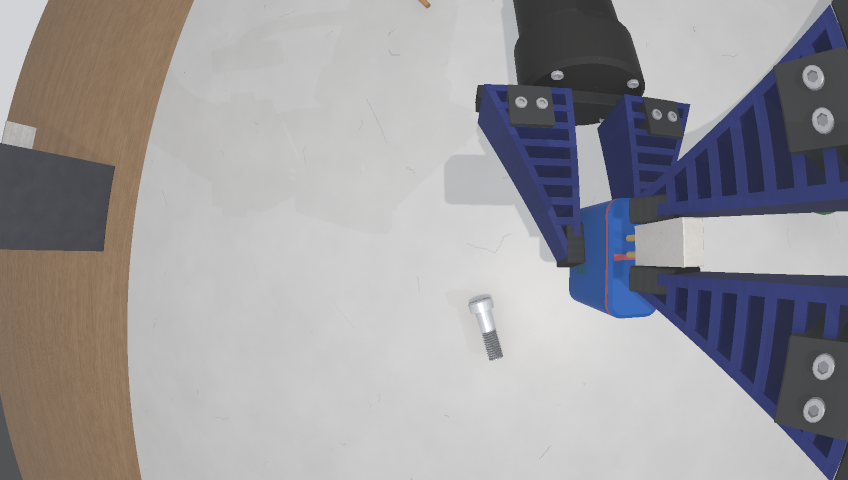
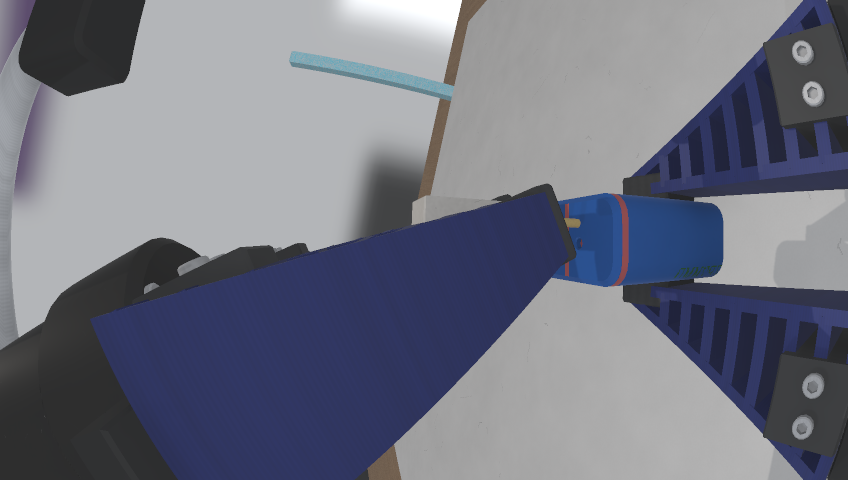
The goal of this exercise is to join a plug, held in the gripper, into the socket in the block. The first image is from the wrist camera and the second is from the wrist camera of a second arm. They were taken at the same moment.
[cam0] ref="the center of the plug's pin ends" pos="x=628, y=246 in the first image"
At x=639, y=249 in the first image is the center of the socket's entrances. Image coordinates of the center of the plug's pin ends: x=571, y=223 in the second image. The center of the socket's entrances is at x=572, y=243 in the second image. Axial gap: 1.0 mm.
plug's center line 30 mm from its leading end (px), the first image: x=679, y=243
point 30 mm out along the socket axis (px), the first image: x=694, y=251
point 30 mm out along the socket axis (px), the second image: x=452, y=243
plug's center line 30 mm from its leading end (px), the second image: x=450, y=215
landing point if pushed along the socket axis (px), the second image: x=574, y=223
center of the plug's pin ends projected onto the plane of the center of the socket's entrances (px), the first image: x=627, y=246

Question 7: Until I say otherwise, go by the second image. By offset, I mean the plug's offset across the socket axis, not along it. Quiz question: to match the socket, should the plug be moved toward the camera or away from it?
Away from it

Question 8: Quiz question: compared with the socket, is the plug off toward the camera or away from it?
Toward it

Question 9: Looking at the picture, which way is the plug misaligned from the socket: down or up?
Up

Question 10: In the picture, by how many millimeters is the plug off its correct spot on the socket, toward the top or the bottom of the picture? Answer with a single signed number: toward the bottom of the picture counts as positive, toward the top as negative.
-5 mm

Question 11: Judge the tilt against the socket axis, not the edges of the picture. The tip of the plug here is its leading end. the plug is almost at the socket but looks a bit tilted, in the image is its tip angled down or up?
its tip is angled down.

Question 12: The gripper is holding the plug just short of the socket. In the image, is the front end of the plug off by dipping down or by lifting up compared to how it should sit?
down

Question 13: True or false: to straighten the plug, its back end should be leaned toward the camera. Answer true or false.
false
